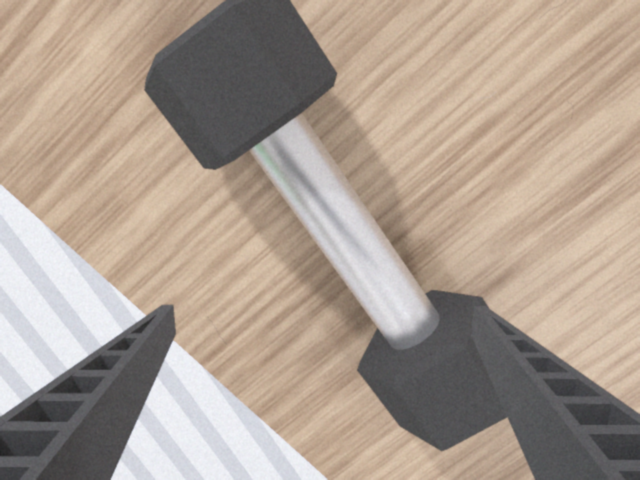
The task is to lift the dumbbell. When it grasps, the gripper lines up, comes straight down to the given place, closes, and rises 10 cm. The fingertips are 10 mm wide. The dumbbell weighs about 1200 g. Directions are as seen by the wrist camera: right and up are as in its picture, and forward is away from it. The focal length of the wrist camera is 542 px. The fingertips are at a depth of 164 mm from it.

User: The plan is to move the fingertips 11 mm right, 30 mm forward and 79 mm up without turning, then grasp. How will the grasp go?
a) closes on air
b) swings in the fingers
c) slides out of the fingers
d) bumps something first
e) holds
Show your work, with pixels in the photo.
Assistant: Open fingertips: (229, 86) and (480, 87)
Their height above the table: 29 mm
Way in: a finger hits the dumbbell at (206, 106).
Answer: d
